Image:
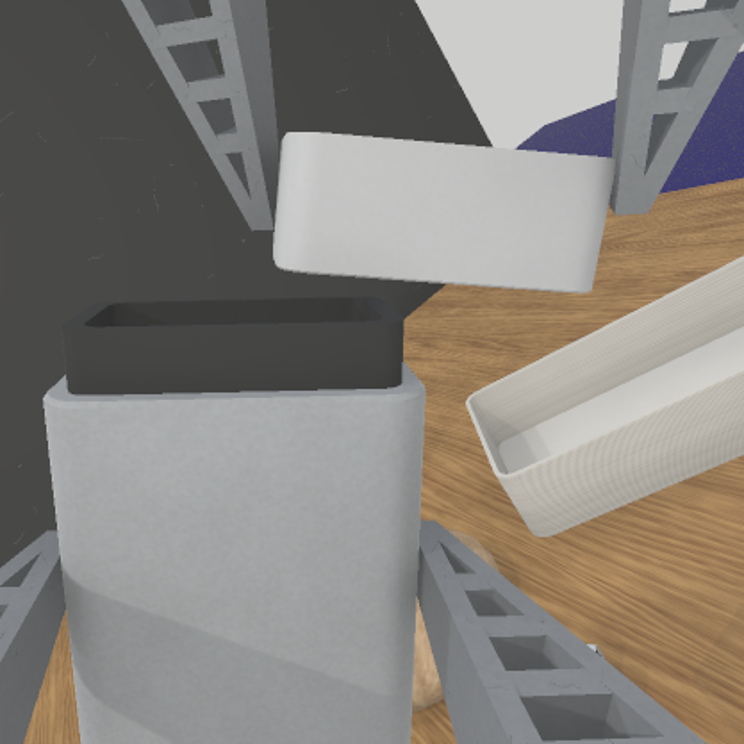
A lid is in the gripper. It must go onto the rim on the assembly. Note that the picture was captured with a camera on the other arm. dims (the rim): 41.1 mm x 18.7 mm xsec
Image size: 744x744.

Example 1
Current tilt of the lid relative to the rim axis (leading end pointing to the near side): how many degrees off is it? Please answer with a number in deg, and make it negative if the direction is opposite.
+1
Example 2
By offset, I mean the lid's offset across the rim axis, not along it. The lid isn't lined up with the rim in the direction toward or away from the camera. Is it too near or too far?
Too far
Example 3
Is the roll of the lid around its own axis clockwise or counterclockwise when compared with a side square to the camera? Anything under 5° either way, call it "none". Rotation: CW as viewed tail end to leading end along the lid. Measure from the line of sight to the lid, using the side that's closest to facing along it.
counterclockwise
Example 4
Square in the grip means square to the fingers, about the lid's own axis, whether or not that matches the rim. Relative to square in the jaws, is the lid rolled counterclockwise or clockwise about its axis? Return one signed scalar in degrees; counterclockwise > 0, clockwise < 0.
+22
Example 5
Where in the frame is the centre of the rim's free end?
[236, 311]
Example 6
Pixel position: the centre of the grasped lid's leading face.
[421, 272]
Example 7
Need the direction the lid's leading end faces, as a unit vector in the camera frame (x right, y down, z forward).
[-0.08, 0.97, 0.23]
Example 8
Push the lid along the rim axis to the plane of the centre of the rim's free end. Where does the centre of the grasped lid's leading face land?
[420, 289]
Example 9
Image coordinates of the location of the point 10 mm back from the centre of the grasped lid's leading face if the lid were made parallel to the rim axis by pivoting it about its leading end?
[423, 206]
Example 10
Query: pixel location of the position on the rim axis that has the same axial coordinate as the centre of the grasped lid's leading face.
[235, 291]
